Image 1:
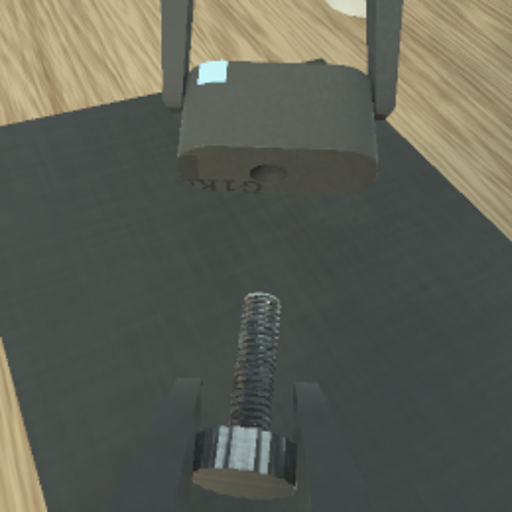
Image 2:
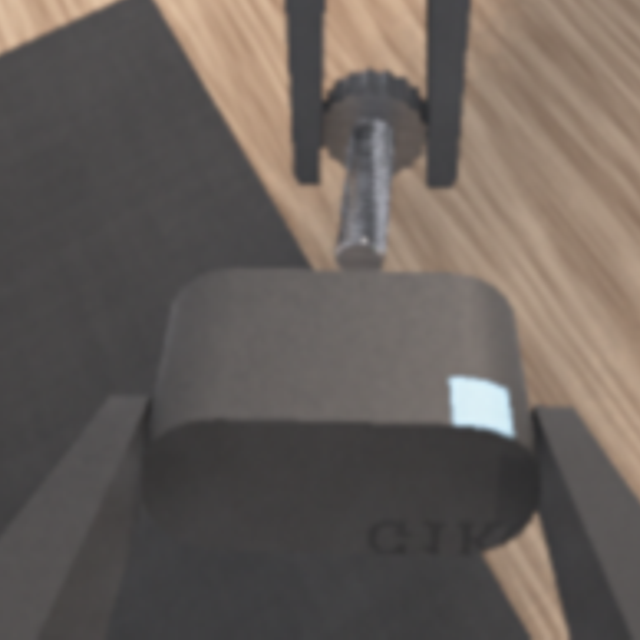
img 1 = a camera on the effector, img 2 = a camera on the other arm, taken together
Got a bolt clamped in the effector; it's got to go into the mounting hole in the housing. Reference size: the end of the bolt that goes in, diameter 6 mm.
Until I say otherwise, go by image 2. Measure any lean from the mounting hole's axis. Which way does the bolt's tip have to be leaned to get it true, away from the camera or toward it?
Toward
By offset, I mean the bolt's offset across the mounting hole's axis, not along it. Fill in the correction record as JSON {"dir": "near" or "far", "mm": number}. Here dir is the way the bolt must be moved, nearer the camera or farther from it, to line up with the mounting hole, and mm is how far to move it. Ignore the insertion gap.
{"dir": "near", "mm": 7.2}
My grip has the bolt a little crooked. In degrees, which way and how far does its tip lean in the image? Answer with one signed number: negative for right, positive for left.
5°
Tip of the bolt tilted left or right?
Left
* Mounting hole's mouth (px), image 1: (268, 174)
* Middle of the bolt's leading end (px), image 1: (262, 300)
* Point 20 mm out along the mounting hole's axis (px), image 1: (266, 294)
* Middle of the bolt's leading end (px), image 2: (359, 260)
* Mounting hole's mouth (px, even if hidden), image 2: (356, 339)
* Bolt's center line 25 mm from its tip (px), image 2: (375, 111)
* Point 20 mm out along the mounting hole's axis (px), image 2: (357, 200)
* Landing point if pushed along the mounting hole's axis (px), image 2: (359, 394)
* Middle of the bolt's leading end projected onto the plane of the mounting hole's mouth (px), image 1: (265, 194)
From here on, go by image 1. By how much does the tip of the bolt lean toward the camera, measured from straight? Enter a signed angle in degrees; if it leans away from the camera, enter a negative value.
-6°
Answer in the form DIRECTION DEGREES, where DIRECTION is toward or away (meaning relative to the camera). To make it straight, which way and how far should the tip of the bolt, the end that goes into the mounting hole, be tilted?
toward 6
